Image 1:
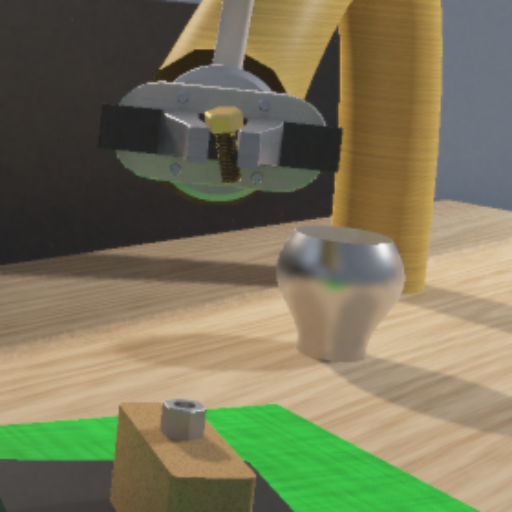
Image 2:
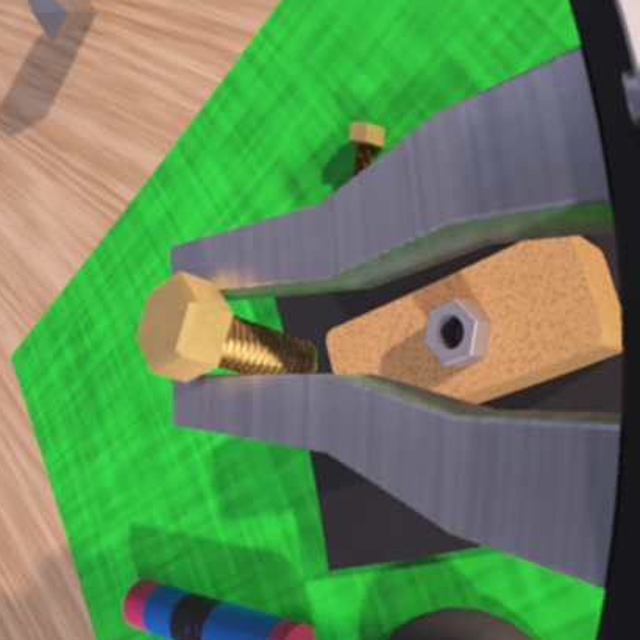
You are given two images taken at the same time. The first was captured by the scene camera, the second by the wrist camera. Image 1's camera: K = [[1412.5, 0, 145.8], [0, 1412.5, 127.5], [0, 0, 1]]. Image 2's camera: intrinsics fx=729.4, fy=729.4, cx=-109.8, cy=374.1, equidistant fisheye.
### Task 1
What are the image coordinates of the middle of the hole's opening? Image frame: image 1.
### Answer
(184, 404)
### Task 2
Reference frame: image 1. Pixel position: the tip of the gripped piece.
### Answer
(231, 181)
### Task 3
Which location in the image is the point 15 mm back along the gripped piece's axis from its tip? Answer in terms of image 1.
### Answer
(226, 142)
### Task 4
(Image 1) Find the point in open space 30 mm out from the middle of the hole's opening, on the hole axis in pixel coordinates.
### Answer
(192, 326)
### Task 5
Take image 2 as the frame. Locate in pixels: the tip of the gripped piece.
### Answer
(300, 365)
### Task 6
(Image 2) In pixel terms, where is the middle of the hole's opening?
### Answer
(449, 332)
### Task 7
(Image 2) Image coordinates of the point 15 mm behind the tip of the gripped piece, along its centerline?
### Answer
(229, 342)
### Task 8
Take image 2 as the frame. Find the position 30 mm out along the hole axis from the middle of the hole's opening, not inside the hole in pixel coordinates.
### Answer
(396, 326)
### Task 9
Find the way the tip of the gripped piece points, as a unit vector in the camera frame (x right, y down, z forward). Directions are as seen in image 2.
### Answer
[0.95, 0.21, 0.21]
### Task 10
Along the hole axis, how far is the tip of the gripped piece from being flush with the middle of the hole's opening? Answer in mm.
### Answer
83.8 mm
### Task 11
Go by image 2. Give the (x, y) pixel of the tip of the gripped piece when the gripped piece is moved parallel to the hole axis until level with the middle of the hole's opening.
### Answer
(490, 368)
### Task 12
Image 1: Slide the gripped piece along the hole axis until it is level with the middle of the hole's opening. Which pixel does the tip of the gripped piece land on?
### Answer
(208, 398)
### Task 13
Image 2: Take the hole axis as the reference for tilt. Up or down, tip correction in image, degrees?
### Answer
Up 12°
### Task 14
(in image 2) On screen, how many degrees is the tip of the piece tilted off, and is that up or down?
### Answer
12°, down
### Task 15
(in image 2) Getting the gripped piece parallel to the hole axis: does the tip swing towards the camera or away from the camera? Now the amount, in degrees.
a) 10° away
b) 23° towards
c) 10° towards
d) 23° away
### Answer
a
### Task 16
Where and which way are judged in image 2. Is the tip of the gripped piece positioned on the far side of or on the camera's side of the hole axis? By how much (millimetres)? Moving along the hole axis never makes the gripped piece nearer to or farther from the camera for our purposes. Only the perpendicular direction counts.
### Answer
12.3 mm to the camera's side
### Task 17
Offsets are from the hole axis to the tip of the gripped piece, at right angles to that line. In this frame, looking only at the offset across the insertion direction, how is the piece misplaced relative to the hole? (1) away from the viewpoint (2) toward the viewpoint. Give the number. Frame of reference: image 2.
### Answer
2
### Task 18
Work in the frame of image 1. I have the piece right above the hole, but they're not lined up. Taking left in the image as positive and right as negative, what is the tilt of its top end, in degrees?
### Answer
12°
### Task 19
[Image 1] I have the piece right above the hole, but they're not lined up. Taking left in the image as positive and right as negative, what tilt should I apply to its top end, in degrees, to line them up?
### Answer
-12°
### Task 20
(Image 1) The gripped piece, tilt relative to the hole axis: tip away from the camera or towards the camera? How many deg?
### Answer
10° away
